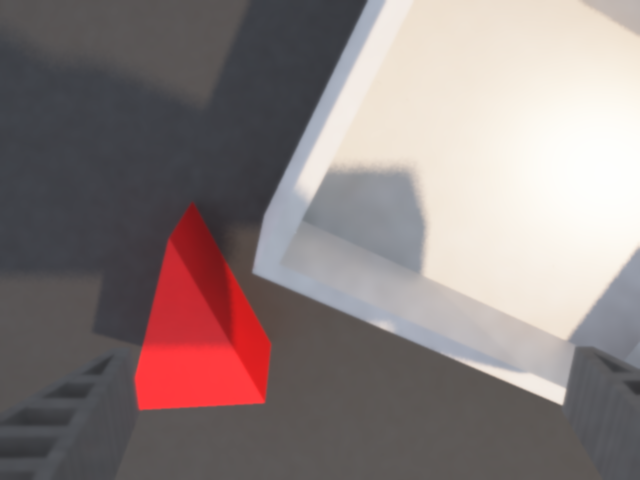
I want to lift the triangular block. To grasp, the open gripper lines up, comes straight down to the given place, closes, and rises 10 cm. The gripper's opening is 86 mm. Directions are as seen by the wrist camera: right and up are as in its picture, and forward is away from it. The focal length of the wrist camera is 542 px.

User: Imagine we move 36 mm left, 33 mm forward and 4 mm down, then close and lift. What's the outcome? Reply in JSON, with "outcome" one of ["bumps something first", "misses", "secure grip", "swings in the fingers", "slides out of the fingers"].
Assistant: {"outcome": "secure grip"}

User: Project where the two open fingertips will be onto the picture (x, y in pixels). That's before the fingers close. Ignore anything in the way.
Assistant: [38, 361] and [372, 360]

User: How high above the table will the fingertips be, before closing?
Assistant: 14 mm

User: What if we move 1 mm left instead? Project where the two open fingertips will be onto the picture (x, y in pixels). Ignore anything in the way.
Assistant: [128, 380] and [561, 378]

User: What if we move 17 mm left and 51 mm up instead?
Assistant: [49, 121] and [484, 124]

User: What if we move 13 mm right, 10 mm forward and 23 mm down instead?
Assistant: [210, 473] and [604, 469]
